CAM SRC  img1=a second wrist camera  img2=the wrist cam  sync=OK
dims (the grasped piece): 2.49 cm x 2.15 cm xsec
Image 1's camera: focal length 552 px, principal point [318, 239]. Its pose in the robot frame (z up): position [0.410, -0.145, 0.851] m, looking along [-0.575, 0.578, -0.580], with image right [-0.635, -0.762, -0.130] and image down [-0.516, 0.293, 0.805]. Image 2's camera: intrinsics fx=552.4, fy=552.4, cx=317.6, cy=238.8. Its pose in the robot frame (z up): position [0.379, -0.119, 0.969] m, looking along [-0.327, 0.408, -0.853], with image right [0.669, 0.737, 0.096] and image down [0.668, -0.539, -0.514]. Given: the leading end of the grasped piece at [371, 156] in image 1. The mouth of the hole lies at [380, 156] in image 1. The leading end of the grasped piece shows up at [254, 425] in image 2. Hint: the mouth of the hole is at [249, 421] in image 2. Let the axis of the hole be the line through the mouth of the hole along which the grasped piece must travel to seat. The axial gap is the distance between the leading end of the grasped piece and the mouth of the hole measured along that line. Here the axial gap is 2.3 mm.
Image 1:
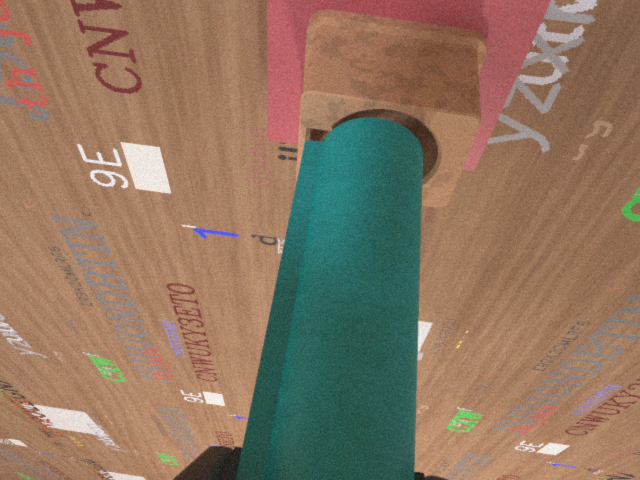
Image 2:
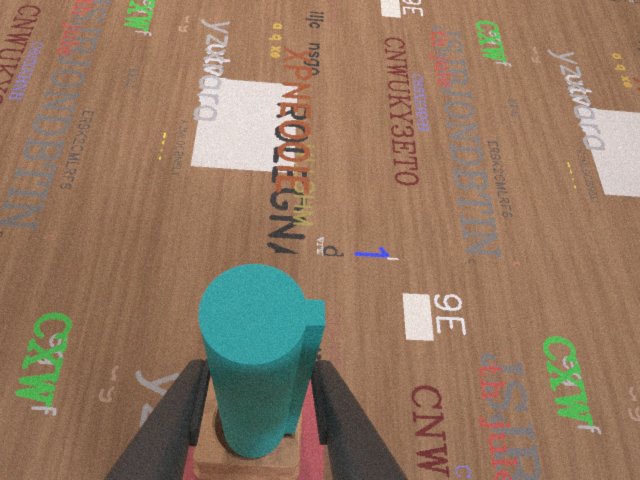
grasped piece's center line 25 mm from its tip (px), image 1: [361, 253]
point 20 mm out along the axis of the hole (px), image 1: [373, 229]
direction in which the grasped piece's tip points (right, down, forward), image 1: [0.13, -0.80, 0.58]
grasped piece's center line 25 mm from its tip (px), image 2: [254, 407]
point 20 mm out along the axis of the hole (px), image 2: [248, 407]
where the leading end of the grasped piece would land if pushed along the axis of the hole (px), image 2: [254, 427]
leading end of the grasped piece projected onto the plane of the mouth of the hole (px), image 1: [372, 148]

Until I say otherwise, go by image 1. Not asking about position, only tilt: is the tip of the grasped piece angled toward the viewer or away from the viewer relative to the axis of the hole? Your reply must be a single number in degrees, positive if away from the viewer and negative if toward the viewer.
0

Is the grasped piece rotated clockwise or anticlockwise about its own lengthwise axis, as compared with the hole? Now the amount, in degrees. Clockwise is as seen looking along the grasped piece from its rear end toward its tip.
3° anticlockwise

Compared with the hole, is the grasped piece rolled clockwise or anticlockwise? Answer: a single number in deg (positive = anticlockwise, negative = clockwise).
3

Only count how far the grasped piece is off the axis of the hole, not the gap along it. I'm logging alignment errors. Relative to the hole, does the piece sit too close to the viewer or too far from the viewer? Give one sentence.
It sits too close to the viewer.

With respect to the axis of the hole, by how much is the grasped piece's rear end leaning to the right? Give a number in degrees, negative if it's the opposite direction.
0
